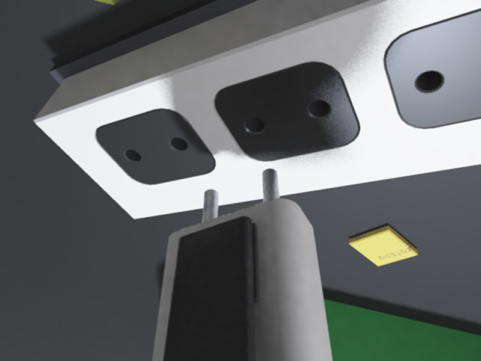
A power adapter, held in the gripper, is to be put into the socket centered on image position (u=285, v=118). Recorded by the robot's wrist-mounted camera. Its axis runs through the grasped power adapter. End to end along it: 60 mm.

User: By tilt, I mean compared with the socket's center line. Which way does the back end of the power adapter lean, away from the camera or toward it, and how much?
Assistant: Toward the camera, 4 degrees.
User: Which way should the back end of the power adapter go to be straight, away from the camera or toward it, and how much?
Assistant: Away from the camera, 4 degrees.
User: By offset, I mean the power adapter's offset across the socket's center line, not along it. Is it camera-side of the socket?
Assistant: No.
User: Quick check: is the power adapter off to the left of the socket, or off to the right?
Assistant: It's off to the left.
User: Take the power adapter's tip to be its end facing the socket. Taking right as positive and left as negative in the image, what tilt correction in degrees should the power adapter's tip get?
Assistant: 11°
